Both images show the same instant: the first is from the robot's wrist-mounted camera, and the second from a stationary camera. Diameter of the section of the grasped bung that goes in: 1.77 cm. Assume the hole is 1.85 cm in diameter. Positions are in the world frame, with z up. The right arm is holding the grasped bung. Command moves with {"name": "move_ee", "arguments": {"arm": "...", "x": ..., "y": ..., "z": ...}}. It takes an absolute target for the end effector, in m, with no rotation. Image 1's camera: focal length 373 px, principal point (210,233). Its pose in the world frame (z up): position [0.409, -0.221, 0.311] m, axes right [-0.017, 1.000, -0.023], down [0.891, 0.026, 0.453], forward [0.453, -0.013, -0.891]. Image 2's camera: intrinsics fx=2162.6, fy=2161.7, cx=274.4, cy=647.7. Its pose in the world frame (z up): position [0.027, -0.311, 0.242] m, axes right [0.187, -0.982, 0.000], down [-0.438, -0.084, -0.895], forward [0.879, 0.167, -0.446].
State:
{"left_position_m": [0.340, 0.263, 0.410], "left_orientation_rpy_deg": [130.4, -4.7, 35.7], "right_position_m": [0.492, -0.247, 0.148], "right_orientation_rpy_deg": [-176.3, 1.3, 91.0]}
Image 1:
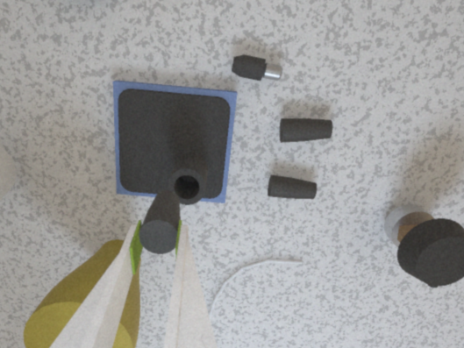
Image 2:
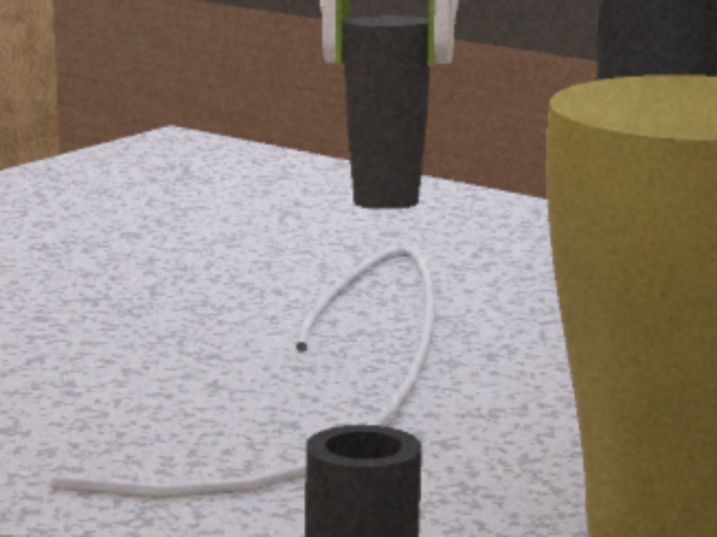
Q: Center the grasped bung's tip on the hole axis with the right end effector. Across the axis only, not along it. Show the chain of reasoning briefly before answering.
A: Now at [0.492, -0.247, 0.148]
Move by [0.014, 0.006, 0.000]
x: 0.492 + 0.014 = 0.506
y: -0.247 + 0.006 = -0.241
z: 0.148 + 0.000 = 0.148
=> {"name": "move_ee", "arguments": {"arm": "right", "x": 0.506, "y": -0.241, "z": 0.148}}
